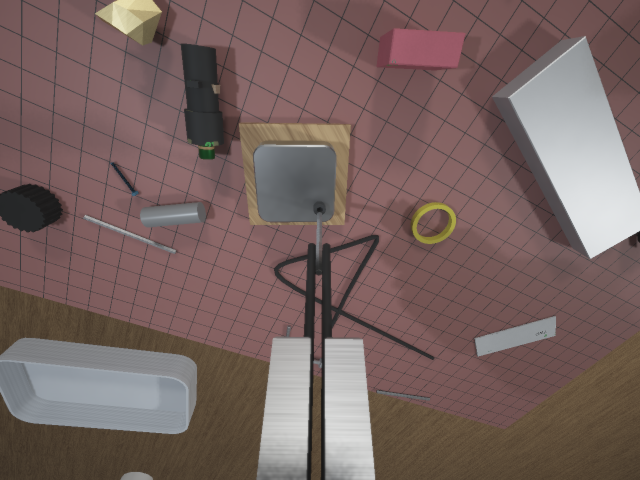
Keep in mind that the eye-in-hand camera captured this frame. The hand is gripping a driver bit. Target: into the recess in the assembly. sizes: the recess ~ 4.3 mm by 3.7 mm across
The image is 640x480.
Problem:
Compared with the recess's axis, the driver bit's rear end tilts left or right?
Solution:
Left
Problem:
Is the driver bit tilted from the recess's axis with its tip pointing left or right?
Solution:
Right
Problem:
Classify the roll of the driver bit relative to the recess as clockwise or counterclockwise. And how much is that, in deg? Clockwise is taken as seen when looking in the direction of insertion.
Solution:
Unclear from this view: probably between 19° clockwise and 27° counterclockwise. I'd look again from closer, or from another side.
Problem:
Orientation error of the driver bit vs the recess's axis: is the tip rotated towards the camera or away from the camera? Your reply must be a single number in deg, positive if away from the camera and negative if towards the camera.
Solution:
1
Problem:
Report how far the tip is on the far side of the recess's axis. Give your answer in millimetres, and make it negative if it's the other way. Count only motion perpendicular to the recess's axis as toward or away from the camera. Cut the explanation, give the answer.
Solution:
3
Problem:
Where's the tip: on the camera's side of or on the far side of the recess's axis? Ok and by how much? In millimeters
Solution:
3 mm to the far side
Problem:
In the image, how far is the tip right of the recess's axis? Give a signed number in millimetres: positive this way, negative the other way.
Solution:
0
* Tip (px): (319, 214)
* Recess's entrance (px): (319, 210)
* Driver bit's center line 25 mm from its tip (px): (319, 230)
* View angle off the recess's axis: 23°
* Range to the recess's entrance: 20.0 cm
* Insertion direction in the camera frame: [-0.04, -0.48, 0.88]
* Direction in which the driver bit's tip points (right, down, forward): [0.00, -0.47, 0.88]
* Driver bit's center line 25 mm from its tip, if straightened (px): (321, 230)
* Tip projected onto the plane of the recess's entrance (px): (319, 213)
